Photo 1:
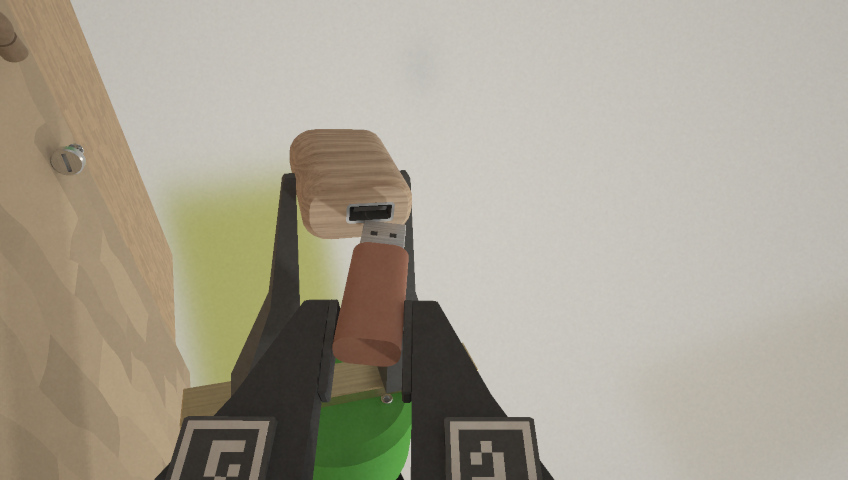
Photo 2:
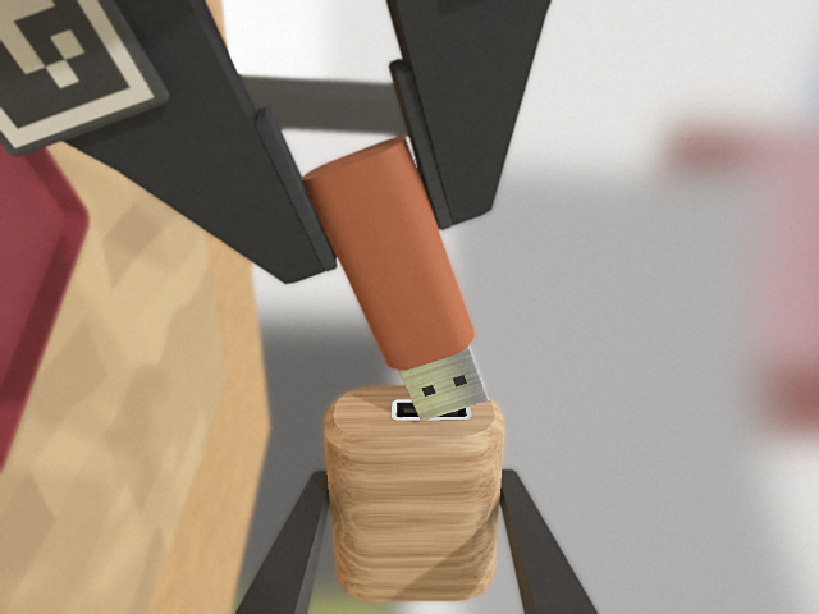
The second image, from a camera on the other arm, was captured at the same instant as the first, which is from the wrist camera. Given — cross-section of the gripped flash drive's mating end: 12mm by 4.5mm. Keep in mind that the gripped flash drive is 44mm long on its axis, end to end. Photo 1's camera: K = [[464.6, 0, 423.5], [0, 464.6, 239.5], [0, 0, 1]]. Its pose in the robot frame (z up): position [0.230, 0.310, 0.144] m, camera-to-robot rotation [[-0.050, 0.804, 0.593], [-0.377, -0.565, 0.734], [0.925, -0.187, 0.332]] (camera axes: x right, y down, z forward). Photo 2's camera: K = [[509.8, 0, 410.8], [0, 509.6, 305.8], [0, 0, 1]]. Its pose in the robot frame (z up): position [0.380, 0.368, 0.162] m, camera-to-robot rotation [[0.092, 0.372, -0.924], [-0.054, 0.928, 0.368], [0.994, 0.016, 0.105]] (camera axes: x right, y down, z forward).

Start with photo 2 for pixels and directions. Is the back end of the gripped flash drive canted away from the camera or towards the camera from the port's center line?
towards
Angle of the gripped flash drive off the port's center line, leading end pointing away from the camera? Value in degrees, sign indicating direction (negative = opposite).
7
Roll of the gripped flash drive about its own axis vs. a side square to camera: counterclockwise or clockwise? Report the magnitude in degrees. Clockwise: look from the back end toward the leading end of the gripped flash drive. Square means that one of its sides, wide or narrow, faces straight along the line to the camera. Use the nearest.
8° clockwise
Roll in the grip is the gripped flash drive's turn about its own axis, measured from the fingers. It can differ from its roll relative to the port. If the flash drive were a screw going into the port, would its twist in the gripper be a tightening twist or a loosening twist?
It would be a tightening twist of 6 degrees.
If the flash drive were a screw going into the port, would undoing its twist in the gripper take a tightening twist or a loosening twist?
It would take a loosening twist of 6 degrees.
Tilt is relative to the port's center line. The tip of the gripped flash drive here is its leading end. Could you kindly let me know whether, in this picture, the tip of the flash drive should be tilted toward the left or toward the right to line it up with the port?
The tip should be tilted toward the left.
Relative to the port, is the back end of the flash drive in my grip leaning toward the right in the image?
No
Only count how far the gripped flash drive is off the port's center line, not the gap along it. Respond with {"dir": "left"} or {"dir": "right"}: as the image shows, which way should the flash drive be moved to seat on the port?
{"dir": "left"}
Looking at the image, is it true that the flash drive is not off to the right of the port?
No
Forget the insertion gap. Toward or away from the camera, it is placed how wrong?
Too much toward the camera
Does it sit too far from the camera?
No.
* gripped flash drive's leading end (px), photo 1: (384, 228)
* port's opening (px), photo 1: (370, 212)
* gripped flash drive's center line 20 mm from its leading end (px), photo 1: (377, 276)
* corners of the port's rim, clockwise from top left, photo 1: (349, 206), (392, 204), (390, 218), (348, 221)
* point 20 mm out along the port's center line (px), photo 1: (388, 254)
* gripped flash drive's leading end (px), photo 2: (453, 403)
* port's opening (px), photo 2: (431, 409)
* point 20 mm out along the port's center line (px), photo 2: (431, 305)
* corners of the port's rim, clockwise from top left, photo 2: (396, 402), (464, 401), (467, 417), (396, 417)
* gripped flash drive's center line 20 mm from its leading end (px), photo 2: (413, 305)
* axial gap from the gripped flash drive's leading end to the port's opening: 3.3 mm
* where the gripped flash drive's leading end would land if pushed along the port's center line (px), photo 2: (453, 420)
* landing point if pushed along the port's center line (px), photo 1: (382, 221)
